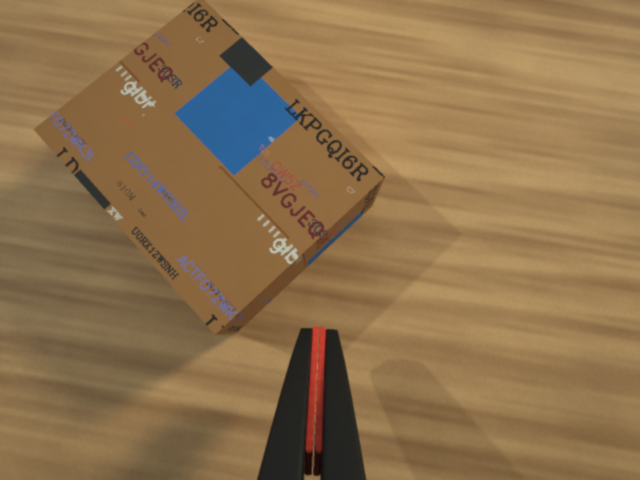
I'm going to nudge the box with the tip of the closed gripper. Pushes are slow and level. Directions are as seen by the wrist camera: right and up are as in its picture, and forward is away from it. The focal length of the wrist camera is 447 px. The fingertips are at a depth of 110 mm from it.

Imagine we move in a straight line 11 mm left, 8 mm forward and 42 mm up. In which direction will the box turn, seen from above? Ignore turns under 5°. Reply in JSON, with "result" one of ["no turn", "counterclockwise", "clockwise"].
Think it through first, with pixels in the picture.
The push goes from (318, 338) to (278, 171).
In the picture, it goes mostly up.
The center of mass is at (219, 171). Projected to the push's height, it's at (212, 160).
The push's line passes right of the center of mass.
Pushing up, right of the center of mass, turns it counterclockwise.
Answer: {"result": "counterclockwise"}
